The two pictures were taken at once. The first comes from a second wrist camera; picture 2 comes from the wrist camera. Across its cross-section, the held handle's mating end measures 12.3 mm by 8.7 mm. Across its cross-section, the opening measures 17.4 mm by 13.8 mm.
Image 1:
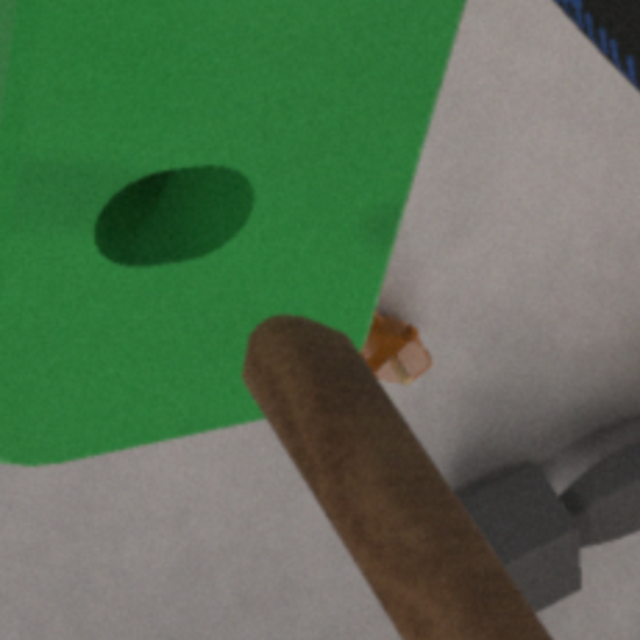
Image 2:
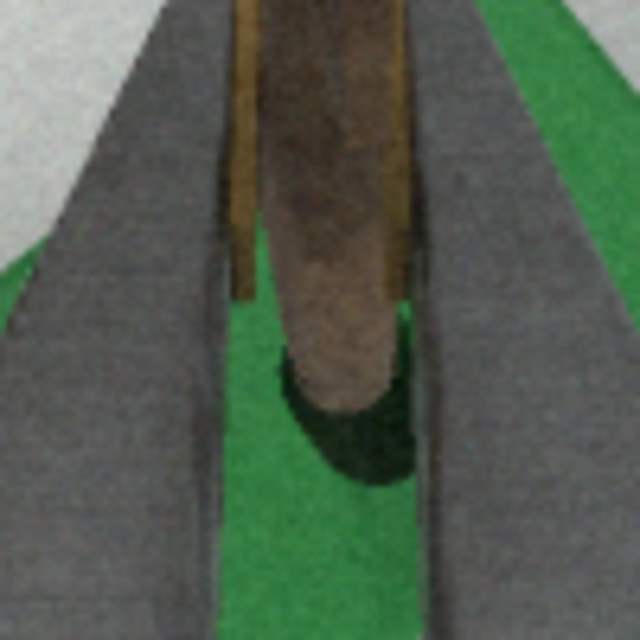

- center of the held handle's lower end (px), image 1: [281, 334]
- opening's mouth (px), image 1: [176, 216]
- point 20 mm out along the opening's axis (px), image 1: [247, 344]
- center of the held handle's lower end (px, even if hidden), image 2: [337, 343]
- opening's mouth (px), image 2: [365, 387]
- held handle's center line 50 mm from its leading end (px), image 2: [330, 233]
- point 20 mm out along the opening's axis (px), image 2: [372, 360]
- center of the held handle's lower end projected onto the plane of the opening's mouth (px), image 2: [332, 372]
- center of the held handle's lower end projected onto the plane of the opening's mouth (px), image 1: [204, 201]
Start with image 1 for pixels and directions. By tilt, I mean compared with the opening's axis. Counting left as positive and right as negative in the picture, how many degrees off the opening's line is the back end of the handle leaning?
-2°
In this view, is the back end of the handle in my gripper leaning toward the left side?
No
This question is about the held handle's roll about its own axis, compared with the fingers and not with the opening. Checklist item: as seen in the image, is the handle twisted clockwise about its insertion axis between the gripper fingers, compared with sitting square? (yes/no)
No
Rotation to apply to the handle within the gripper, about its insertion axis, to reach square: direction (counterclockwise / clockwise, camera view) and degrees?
clockwise, 16°
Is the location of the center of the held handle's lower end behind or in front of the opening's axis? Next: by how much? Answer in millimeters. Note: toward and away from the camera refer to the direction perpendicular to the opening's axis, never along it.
0.0 mm
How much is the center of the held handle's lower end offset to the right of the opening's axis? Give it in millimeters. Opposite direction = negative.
3.3
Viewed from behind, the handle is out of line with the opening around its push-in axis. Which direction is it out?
Clockwise
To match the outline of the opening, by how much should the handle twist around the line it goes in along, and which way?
Anticlockwise, 22°.
